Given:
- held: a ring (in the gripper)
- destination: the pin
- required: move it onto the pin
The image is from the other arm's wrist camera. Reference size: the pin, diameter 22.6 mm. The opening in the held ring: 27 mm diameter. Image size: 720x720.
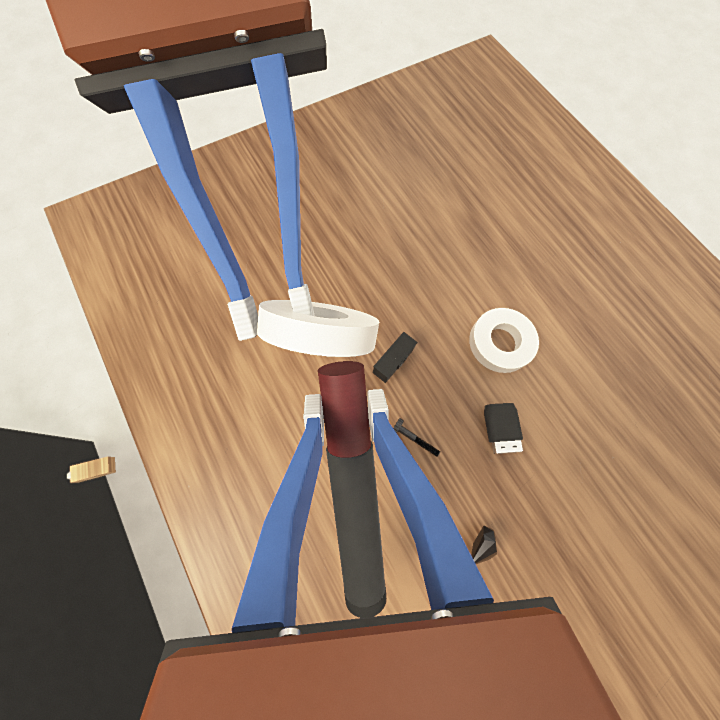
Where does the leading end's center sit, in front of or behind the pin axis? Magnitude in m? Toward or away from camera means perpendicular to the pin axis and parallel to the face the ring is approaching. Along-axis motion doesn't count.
behind, 0.0052 m
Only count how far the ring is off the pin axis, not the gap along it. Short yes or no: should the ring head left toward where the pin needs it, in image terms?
No
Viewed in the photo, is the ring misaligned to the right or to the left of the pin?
Left
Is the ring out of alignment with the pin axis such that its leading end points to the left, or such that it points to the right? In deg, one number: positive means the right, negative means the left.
-14
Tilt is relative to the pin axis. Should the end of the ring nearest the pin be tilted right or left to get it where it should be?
right
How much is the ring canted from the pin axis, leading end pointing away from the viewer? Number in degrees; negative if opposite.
2
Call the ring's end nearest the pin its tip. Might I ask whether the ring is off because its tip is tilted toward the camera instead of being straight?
No
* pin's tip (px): x=340, y=368
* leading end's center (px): x=317, y=338
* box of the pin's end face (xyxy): [317, 361, 363, 375]
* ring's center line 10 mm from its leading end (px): x=319, y=318
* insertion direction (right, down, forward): [0.09, 0.96, 0.28]
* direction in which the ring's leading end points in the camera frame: [-0.16, 0.95, 0.28]
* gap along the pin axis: 0.0146 m
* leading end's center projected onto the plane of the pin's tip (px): x=320, y=367
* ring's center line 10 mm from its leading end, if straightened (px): x=314, y=318
